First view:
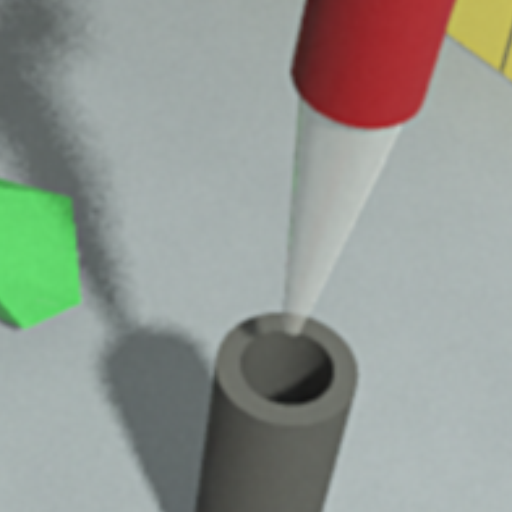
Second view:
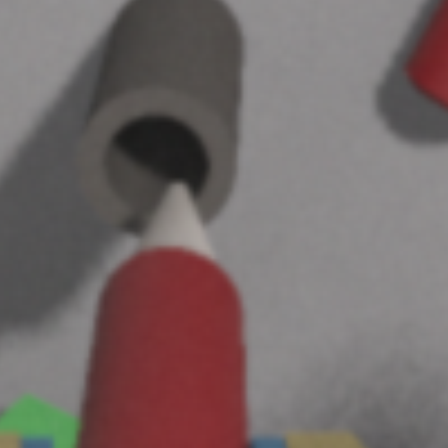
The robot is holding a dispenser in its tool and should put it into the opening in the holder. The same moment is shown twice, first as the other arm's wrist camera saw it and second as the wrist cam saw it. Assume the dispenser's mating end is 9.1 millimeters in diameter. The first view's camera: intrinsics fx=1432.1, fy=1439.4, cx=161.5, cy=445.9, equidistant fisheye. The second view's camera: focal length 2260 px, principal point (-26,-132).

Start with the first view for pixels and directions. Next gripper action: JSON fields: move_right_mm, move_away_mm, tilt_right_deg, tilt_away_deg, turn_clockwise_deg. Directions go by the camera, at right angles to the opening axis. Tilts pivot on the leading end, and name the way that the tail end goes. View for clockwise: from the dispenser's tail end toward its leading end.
{"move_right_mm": 0.4, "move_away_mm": 2.3, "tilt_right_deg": -3, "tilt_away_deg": 3, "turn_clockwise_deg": 0}
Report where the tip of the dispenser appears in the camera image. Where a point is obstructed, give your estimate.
(291,327)
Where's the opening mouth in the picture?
(287,367)
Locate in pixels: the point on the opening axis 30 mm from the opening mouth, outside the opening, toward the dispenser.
(330,150)
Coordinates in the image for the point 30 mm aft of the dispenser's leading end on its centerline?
(352,104)
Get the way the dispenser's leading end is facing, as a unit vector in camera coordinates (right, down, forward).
[-0.09, 0.53, 0.84]
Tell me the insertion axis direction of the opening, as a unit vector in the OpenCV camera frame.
[-0.06, 0.58, 0.81]
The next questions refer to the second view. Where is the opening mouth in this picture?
(156,164)
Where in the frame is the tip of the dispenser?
(177,192)
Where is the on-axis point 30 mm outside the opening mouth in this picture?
(136,288)
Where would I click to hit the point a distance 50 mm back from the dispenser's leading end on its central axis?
(164,405)
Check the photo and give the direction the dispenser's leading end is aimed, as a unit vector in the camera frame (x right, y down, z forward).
[0.11, -0.14, 0.98]
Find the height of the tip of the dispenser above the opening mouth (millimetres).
8.9 mm
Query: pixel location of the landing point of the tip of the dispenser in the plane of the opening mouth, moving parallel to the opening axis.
(181,160)
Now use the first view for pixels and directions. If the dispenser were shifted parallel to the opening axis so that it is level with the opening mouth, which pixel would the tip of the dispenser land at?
(280,383)
